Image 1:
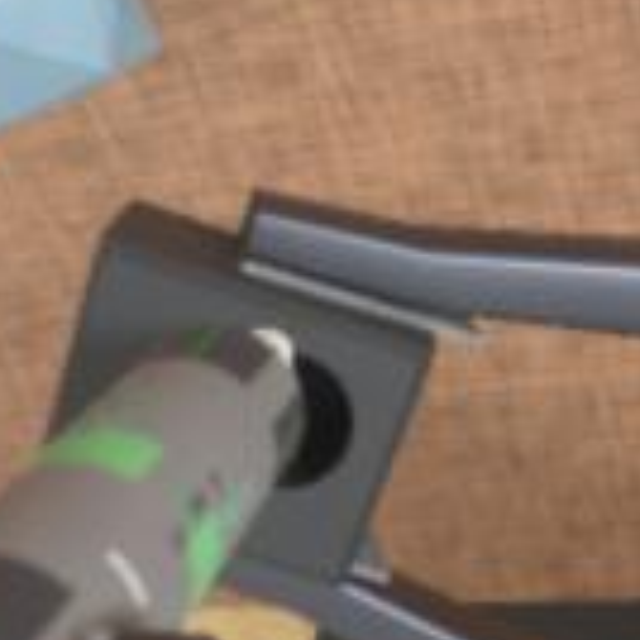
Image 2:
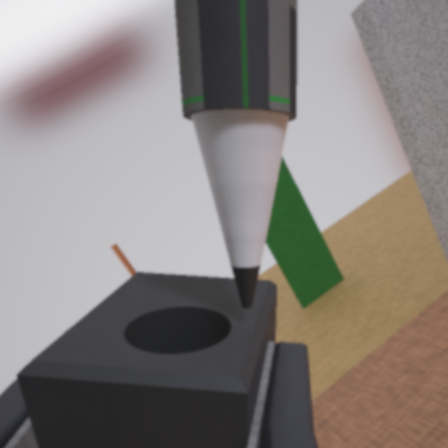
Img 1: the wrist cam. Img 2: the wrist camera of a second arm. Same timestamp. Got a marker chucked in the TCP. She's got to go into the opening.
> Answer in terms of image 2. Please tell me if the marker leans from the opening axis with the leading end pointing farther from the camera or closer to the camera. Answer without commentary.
closer
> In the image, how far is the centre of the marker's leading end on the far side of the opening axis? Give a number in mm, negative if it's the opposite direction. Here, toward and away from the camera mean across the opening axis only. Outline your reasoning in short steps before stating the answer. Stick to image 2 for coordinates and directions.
Image 2: leading end at (247,307), opening at (179,327)
Image 1: leading end at (283,334), opening at (281,422)
Let g be the gap along the axis, d the offset away from image 2's camera, and s the offset to the right in image 2
s ≈ 11.8 mm
In image 2 it looks 2.6 mm out along the axis: 0.89 g + 0.45 d - 0.04 s = 2.6
In image 1 it looks -1.8 mm across the axis (right is positive): -0.99 d - 0.12 s = -1.8
Solving: g = 3.3 mm, d = 0.4 mm
=> 0.4
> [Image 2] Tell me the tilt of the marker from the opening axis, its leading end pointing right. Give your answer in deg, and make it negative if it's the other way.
1
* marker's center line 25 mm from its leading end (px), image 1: (231,395)
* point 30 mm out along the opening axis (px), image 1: (264,509)
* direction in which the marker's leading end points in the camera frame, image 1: [0.21, -0.43, 0.88]
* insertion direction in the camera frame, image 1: [0.06, -0.43, 0.90]
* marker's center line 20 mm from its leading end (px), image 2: (242,185)
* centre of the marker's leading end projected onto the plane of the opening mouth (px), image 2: (247,323)
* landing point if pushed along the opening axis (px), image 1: (284,327)
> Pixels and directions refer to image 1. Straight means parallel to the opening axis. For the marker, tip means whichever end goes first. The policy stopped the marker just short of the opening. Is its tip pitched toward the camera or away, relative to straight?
Its tip is pitched toward the camera.
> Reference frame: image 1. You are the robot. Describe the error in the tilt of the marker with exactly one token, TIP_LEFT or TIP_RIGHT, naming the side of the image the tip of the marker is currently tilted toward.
TIP_RIGHT
